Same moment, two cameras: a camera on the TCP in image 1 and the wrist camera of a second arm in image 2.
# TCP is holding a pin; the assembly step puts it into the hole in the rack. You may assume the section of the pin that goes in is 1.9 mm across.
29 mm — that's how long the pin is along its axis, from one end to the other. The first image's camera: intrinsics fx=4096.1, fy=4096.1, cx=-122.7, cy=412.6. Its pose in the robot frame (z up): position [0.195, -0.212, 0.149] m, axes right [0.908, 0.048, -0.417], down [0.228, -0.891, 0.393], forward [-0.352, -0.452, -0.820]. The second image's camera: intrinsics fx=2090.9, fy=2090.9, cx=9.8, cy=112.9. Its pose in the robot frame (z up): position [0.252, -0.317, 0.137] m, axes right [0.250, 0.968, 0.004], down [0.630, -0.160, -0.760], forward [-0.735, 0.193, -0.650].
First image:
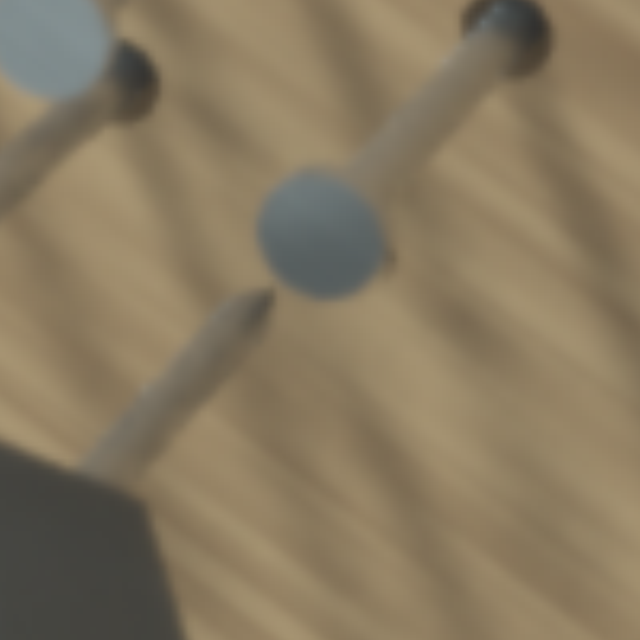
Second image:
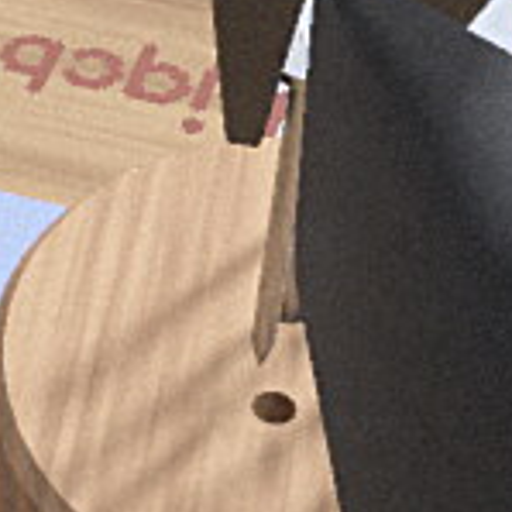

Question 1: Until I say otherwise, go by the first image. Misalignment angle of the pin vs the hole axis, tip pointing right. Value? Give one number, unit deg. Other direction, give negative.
-1
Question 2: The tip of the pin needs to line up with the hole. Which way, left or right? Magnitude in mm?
1.9 mm right
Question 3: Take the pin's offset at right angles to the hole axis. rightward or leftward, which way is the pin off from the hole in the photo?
leftward
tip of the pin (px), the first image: [271, 289]
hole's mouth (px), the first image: [350, 253]
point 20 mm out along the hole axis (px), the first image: [147, 482]
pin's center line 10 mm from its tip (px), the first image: [175, 395]
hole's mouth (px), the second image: [274, 408]
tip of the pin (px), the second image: [259, 365]
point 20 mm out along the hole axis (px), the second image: [299, 210]
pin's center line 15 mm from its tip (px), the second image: [282, 218]
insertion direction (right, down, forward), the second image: [0.00, 0.76, 0.65]
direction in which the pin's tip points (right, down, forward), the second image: [-0.03, 0.75, 0.66]
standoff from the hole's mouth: 2.8 mm
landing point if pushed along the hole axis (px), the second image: [256, 391]
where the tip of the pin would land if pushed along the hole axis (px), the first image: [298, 260]
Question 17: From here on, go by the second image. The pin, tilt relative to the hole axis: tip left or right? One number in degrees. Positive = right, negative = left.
-1
